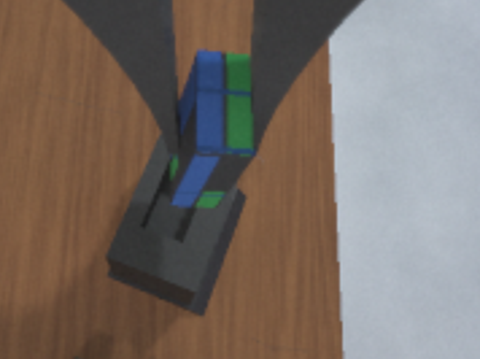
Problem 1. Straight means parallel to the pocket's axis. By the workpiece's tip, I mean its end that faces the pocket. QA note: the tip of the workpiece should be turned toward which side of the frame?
Right
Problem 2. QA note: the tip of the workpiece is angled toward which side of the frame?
Left
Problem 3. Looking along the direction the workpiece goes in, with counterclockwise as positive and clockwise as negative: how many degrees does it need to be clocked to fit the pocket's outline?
-21°
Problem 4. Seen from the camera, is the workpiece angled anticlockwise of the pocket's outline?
Yes
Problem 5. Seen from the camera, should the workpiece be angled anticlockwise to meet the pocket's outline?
No
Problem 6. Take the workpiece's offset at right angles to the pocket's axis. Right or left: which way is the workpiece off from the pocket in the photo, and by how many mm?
Right, 3.4 mm
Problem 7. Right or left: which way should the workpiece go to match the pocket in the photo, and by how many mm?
Left, 3.4 mm
